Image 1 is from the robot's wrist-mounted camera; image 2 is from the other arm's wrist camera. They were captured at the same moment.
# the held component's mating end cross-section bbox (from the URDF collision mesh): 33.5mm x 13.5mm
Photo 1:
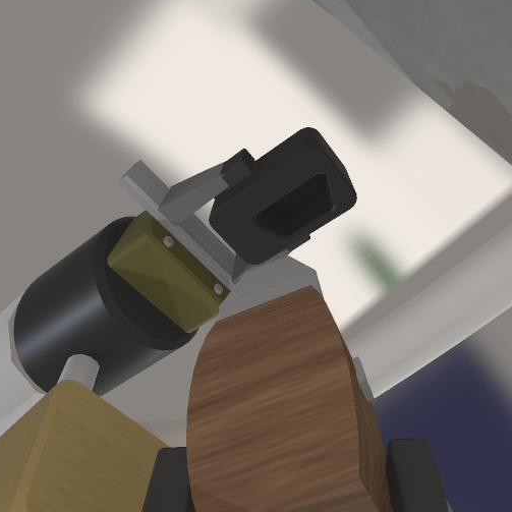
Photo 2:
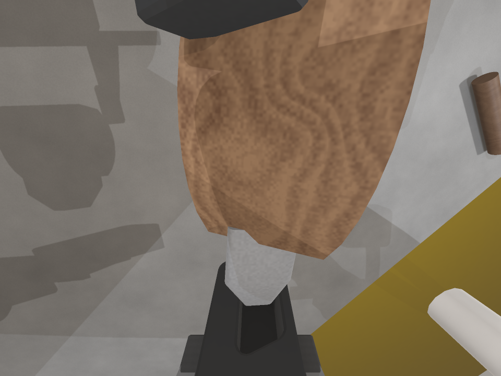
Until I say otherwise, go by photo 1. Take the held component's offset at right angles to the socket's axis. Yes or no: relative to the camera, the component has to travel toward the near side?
Yes
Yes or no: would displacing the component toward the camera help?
Yes
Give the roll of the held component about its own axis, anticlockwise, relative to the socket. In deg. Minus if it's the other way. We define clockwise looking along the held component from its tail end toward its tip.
-15
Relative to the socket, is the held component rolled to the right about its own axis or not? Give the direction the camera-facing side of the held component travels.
yes
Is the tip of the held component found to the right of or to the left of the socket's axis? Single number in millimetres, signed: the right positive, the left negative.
-11.9
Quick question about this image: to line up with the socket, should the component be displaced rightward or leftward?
It should be displaced rightward.
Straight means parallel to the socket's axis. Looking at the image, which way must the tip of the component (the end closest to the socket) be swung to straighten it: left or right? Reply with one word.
right
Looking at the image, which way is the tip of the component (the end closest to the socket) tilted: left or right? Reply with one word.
left
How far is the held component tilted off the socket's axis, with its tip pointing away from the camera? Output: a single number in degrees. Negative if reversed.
-2
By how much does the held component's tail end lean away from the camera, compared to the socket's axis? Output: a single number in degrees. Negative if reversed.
2
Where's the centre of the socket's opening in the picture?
[298, 210]
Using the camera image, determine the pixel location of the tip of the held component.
[270, 271]
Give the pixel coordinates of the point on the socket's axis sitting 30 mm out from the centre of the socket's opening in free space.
[303, 255]
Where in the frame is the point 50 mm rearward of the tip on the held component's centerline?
[288, 422]
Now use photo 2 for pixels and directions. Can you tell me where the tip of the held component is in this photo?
[263, 283]
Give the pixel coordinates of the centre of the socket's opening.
[259, 300]
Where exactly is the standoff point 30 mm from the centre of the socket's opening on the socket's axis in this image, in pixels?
[261, 244]
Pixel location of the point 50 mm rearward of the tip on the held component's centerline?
[289, 104]
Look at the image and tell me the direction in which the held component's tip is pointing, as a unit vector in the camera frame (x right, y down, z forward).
[-0.09, 0.94, 0.32]
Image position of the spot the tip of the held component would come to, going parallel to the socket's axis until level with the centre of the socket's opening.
[261, 338]
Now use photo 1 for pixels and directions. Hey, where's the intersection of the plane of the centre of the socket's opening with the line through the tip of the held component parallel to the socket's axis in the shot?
[271, 227]
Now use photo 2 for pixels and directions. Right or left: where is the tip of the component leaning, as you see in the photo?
left
